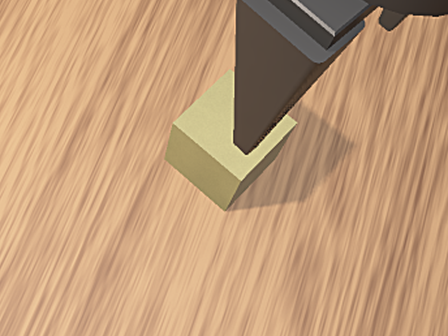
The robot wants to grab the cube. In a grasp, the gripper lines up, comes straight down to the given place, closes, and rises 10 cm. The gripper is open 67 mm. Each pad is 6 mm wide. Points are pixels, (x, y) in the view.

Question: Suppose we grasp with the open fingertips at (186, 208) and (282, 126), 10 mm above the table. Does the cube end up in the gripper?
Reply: Yes.
